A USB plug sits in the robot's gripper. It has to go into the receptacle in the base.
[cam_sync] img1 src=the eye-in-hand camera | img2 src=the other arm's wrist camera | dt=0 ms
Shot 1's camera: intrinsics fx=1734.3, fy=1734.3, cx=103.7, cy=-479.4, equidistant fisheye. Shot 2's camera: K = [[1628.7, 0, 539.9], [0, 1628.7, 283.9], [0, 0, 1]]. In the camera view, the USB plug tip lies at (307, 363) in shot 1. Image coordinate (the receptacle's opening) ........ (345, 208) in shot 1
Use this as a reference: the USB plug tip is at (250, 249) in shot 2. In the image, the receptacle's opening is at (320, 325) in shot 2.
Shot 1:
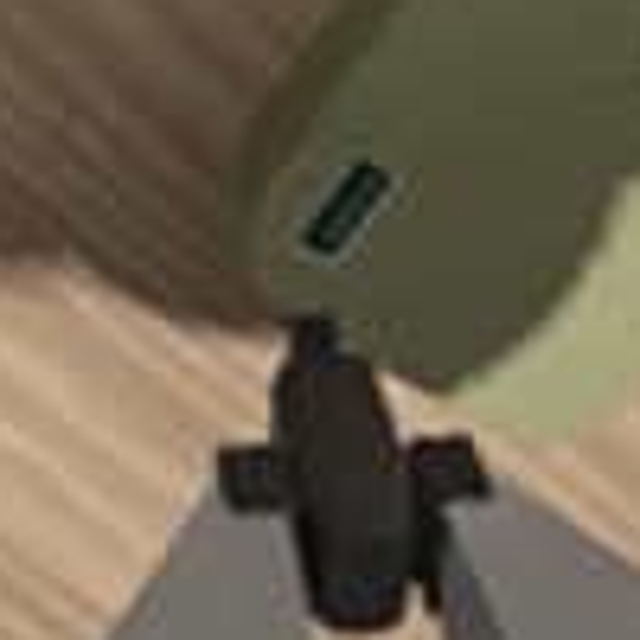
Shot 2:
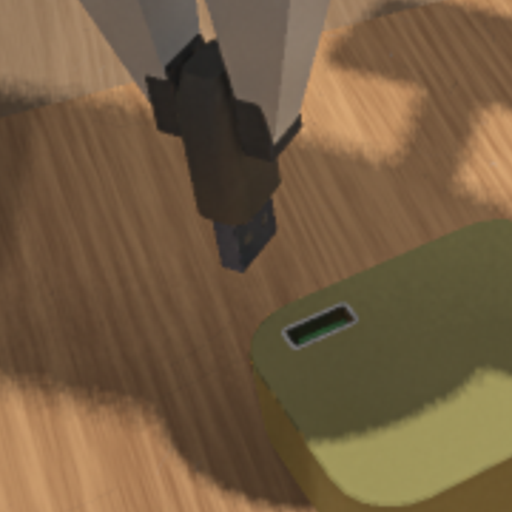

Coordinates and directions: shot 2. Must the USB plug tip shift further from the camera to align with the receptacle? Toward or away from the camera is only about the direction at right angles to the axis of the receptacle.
yes

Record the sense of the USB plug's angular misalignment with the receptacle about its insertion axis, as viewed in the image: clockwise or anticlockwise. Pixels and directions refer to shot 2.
anticlockwise

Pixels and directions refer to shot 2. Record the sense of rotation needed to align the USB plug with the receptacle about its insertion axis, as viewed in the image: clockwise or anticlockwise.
clockwise

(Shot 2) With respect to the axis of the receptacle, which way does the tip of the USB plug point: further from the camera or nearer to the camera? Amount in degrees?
0°

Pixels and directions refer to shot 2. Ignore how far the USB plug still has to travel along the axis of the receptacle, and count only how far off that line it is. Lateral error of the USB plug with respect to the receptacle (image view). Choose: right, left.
Left
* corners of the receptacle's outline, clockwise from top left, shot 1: (360, 154), (396, 176), (330, 261), (294, 240)
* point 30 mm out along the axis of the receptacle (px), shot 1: (386, 325)
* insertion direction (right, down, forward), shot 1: [0.00, 0.00, 1.00]
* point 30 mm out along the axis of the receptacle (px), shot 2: (299, 205)
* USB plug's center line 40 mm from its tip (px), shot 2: (214, 62)
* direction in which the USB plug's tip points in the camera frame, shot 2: [0.02, 0.72, 0.69]
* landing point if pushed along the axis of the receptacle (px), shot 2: (269, 342)
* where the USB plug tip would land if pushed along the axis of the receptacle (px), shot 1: (284, 268)
